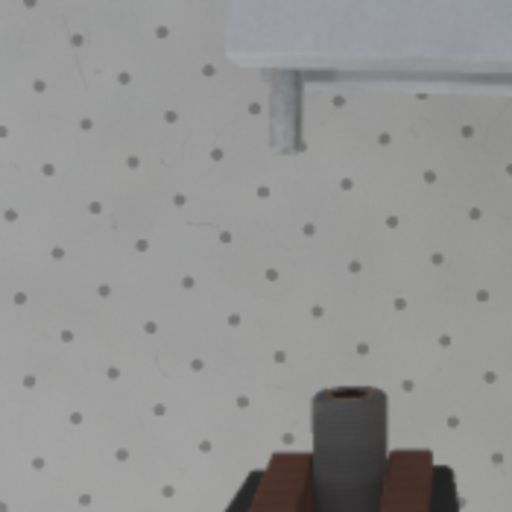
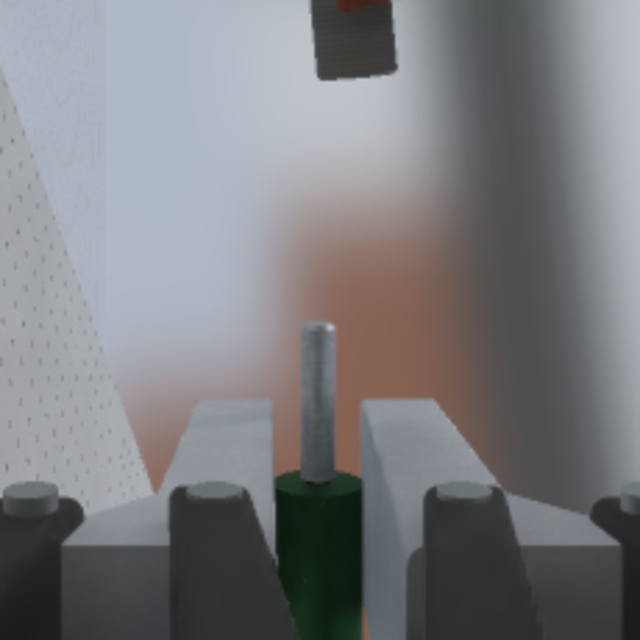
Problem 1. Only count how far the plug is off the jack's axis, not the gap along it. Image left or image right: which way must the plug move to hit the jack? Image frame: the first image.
Image right
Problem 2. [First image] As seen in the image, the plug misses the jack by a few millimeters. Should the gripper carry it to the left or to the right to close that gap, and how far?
To the right, 7 mm
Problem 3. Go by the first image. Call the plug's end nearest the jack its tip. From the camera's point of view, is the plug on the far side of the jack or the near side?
The far side
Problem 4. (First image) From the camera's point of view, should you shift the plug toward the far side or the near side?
The near side
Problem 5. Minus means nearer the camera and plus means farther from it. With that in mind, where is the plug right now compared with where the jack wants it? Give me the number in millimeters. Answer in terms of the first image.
+8 mm
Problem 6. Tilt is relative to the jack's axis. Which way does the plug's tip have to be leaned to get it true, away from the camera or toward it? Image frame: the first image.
Away
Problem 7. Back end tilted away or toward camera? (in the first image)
away
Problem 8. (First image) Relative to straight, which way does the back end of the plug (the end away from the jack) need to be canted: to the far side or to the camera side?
Camera side
